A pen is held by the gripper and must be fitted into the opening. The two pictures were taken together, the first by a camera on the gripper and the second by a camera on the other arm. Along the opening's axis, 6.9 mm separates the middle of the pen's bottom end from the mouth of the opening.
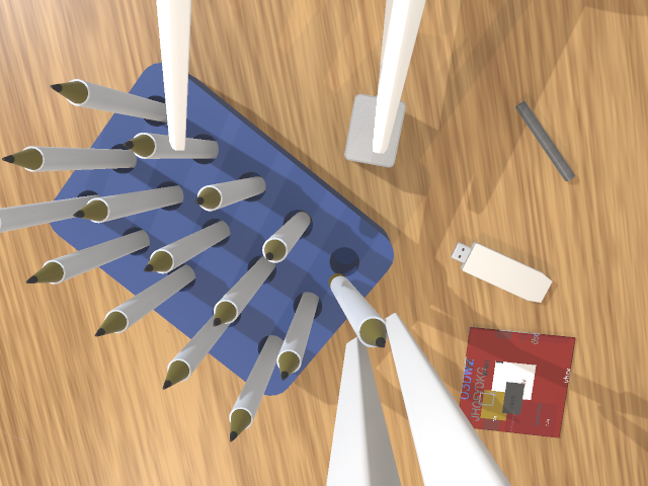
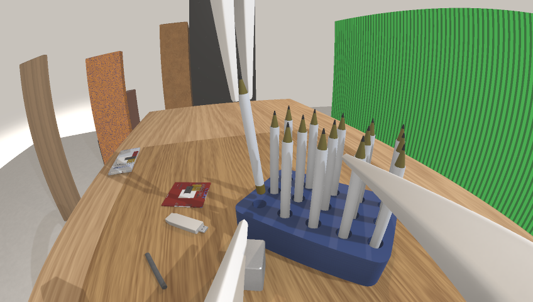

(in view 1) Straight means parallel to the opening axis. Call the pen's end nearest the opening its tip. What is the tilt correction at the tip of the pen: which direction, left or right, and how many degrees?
Right, 8°

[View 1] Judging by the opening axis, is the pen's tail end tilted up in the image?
yes

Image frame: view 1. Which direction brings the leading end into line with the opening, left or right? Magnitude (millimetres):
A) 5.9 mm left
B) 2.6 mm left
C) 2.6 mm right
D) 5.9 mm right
C

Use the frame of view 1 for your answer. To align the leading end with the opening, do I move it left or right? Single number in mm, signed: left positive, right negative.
-2.6

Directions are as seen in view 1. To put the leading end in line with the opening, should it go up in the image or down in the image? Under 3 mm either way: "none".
up

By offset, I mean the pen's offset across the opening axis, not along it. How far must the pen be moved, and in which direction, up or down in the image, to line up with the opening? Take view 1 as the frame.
7.3 mm up

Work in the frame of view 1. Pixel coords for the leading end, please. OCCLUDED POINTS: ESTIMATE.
[337, 282]

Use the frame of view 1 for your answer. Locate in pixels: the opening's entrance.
[344, 261]

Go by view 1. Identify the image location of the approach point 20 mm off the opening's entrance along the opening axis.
[343, 271]

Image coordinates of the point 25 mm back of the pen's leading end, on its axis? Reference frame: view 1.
[344, 291]

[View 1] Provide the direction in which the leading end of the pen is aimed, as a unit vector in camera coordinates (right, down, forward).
[-0.06, -0.05, 1.00]

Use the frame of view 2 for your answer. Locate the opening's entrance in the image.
[259, 203]

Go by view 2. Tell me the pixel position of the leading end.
[261, 192]

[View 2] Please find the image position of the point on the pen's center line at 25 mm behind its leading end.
[256, 169]

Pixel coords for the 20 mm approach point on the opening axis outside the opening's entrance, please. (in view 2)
[258, 184]

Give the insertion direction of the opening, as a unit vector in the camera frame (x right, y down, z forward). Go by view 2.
[0.00, 0.92, 0.39]

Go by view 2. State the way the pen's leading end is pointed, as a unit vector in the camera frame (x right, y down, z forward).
[0.13, 0.86, 0.49]

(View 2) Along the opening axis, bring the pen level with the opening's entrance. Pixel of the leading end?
[261, 198]

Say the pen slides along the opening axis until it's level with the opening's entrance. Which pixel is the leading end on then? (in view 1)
[338, 278]
